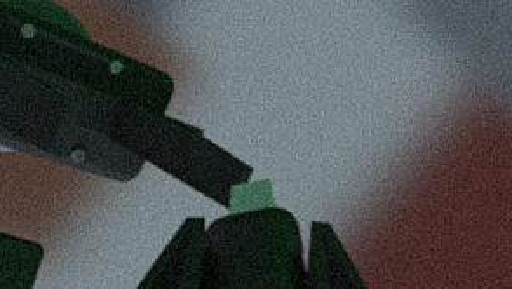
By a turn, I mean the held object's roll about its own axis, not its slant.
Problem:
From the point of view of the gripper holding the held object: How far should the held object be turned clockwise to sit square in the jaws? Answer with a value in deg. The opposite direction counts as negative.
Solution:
14
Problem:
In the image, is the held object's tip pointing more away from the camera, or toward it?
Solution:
away
